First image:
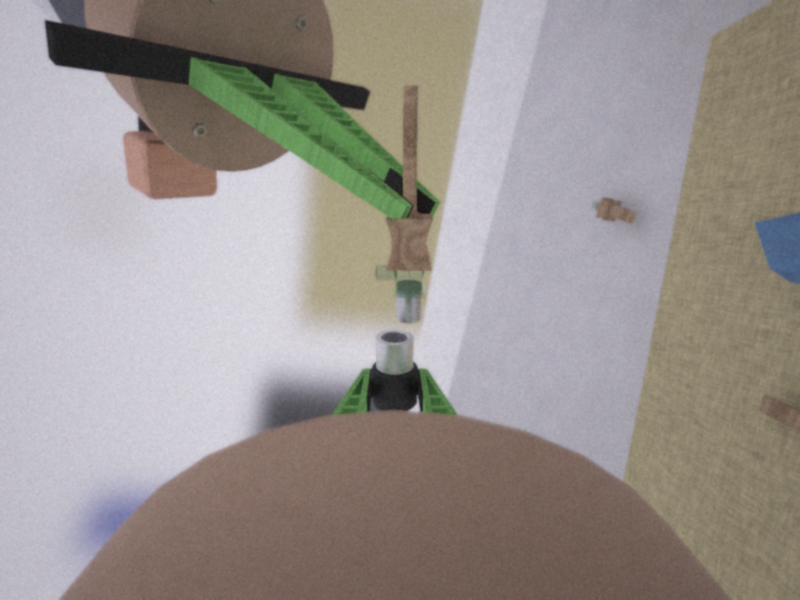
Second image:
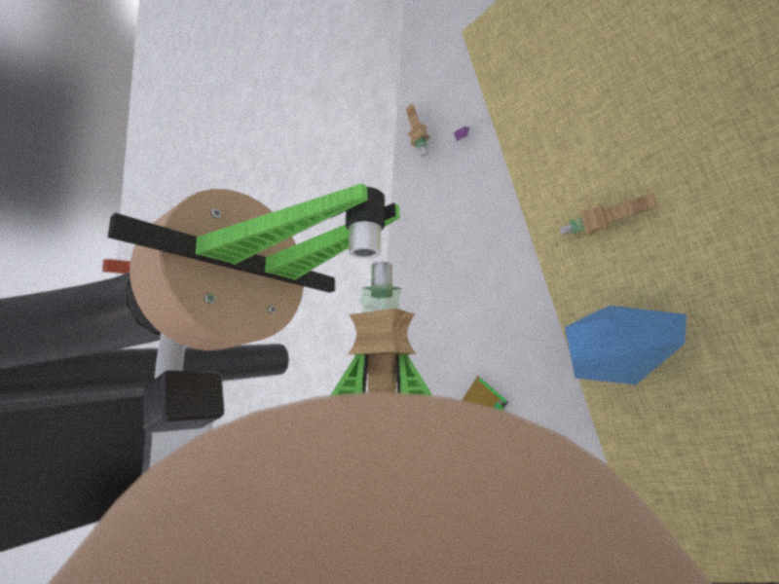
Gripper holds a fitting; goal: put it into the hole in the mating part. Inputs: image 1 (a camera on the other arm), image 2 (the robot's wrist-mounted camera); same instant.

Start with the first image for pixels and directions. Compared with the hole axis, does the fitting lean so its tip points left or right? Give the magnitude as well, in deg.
0 deg
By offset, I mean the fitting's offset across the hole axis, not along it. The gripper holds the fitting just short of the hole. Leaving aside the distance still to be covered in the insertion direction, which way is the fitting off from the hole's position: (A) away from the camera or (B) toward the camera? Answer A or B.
A
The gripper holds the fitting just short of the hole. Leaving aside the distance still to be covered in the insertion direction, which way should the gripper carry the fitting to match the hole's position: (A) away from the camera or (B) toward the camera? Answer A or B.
B
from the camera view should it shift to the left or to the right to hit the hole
to the left
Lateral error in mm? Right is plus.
4.6 mm
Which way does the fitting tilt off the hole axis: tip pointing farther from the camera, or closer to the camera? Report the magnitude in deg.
0 deg
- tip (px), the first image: (408, 319)
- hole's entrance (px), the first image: (394, 336)
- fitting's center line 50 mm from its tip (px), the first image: (410, 155)
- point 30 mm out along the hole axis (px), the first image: (394, 243)
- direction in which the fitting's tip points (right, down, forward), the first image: [0.00, 0.95, 0.32]
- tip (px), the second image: (381, 264)
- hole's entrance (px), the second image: (364, 253)
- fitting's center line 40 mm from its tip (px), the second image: (381, 373)
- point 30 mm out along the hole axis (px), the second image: (363, 332)
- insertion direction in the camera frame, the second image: [0.00, -0.97, 0.24]
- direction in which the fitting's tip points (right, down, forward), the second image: [0.00, -0.97, 0.24]
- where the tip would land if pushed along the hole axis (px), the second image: (382, 253)
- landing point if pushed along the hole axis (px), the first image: (408, 331)
